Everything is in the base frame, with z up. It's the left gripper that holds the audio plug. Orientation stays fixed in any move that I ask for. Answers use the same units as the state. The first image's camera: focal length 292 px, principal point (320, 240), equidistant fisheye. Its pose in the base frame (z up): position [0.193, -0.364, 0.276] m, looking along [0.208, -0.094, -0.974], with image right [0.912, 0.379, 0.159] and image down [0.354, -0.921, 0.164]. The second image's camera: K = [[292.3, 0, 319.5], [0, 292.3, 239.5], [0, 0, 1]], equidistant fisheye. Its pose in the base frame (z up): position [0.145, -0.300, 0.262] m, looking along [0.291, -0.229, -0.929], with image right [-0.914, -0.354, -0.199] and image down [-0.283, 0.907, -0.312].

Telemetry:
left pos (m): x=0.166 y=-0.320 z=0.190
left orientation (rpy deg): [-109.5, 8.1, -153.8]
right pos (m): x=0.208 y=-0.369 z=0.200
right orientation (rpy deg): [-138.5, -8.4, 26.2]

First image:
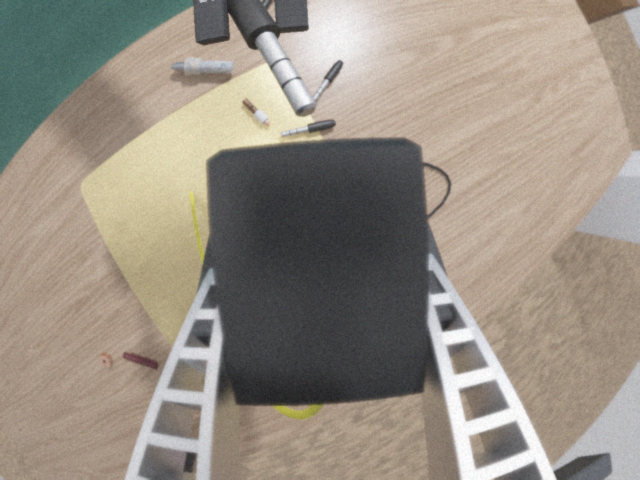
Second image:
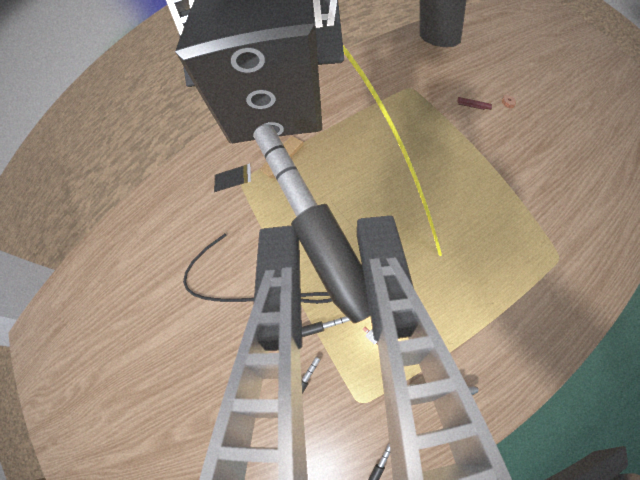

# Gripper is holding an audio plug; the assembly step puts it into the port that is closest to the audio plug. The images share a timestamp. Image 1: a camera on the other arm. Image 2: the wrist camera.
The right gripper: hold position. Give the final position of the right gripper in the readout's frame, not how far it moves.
x=0.208 y=-0.369 z=0.200

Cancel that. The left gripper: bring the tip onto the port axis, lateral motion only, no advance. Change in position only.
x=0.001 y=0.000 z=-0.002
